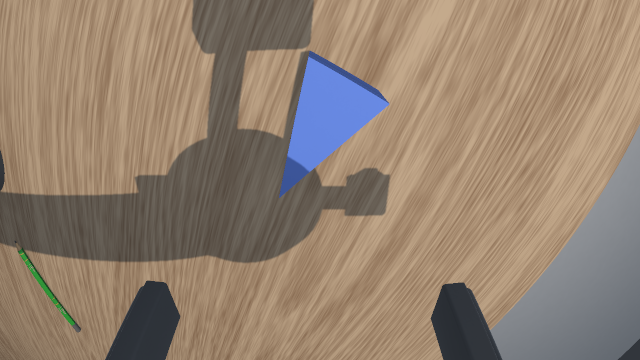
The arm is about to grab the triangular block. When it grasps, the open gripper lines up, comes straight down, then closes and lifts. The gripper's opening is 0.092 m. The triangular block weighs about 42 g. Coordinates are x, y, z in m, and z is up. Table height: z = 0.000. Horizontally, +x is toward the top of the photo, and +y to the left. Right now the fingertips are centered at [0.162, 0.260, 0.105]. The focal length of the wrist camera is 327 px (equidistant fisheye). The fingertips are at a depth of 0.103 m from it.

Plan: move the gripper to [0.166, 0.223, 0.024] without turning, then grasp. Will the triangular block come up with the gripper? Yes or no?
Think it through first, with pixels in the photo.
Open fingertips: [290, 182] and [455, 181]
Their height above the table: 0.024 m
Way in: a finger hits the triangular block at [284, 171].
Answer: No
